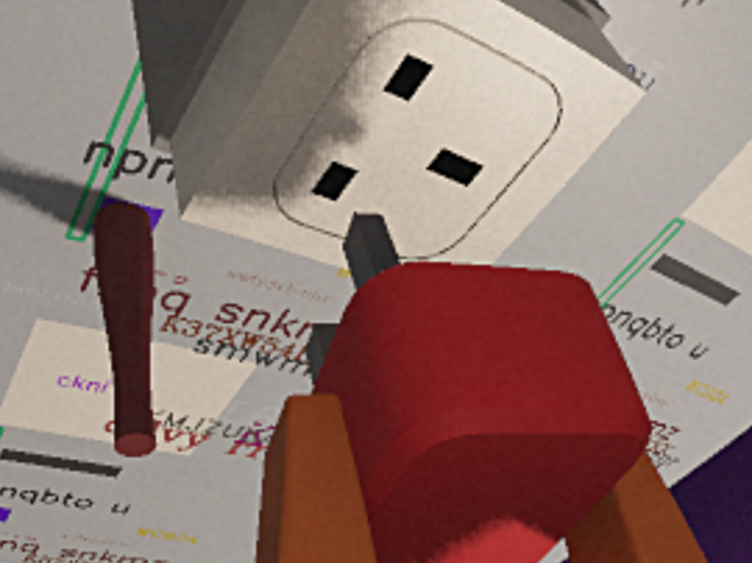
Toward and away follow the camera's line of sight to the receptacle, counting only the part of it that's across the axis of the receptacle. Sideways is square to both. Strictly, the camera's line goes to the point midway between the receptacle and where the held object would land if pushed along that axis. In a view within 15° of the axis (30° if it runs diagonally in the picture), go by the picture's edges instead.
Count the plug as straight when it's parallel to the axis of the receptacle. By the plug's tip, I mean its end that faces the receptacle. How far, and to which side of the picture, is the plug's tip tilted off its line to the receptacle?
2° to the left

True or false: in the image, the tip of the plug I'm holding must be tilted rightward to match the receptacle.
True

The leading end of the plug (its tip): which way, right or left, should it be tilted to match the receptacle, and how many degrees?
Right, 2°

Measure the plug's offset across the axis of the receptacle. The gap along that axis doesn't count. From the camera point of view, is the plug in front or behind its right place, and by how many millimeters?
Behind, 2.7 mm

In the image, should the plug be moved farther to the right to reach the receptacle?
Yes

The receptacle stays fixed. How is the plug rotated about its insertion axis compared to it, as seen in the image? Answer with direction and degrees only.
counterclockwise 17 degrees
